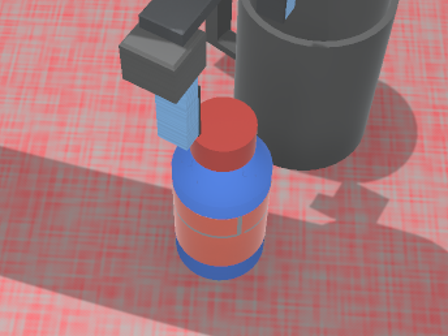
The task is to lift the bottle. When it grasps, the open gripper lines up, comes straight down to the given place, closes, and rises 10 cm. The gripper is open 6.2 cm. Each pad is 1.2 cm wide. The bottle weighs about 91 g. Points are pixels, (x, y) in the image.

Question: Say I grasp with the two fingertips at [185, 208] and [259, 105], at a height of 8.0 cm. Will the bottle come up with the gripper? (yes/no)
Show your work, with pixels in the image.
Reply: Way in: clear.
The fingers overlap it by 1.9 cm from their tips.
Width at the pads: 2.9 cm
Once gripped, the pads press on it about 30° from head-on.
Weight: about 91 g
Center of mass: [221, 195], 0.2 cm horizontally from the middle of where it's gripped
The pads can hold that.
Answer: yes
